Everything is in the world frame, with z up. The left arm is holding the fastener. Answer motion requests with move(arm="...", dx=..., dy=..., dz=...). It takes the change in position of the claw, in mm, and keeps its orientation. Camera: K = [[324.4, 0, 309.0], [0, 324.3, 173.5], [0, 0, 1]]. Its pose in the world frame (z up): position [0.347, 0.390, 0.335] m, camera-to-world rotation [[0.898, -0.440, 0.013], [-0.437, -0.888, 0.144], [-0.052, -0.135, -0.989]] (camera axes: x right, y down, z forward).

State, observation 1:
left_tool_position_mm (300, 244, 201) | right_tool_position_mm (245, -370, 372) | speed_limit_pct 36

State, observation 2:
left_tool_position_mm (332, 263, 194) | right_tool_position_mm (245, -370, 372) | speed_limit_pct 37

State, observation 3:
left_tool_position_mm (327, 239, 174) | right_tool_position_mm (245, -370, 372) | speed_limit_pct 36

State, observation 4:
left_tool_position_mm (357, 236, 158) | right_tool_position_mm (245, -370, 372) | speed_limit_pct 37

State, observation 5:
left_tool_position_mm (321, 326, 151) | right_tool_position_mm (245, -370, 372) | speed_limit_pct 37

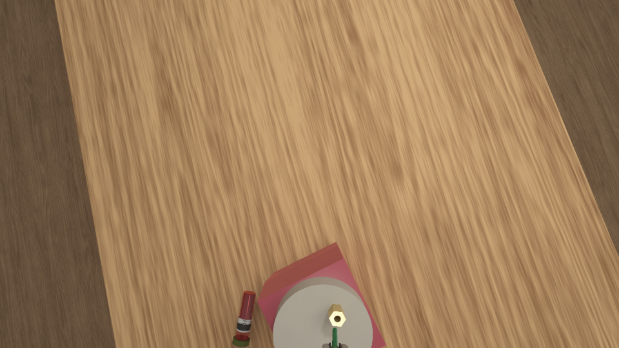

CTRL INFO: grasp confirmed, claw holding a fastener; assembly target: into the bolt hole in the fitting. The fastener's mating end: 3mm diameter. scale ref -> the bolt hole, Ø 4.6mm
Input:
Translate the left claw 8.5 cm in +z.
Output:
move(arm="left", dx=0, dy=0, dz=85)

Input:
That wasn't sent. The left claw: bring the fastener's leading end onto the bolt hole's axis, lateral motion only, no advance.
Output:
move(arm="left", dx=3, dy=-1, dz=0)

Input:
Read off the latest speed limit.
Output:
37%
